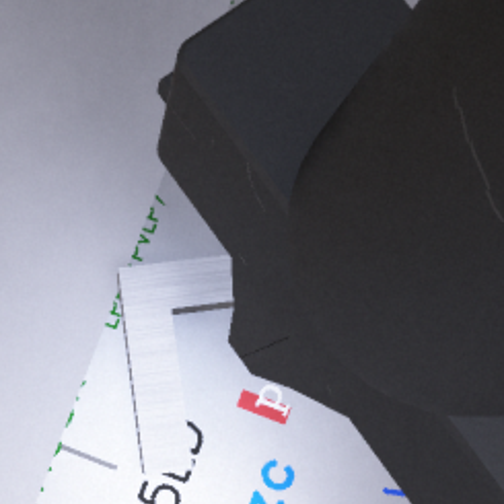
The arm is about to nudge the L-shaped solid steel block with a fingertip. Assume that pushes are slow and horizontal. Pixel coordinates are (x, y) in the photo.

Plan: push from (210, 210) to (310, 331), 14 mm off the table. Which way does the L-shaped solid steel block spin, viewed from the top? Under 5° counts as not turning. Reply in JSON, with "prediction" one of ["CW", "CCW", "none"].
{"prediction": "CW"}
